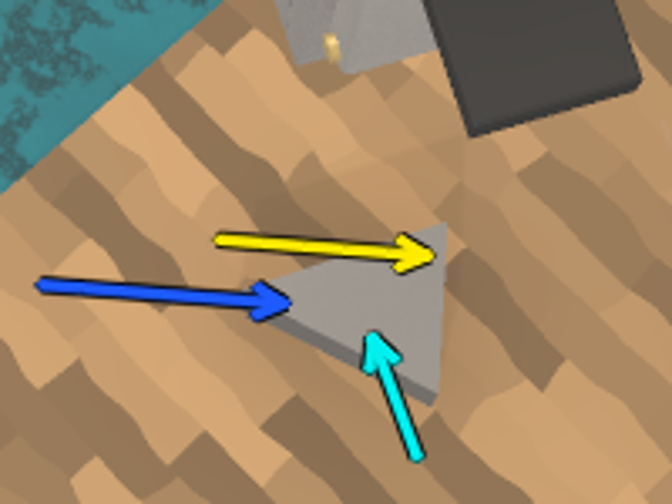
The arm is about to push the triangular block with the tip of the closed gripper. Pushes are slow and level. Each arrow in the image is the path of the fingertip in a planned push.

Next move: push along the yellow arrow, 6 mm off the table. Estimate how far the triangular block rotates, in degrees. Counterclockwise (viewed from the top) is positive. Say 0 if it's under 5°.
-10
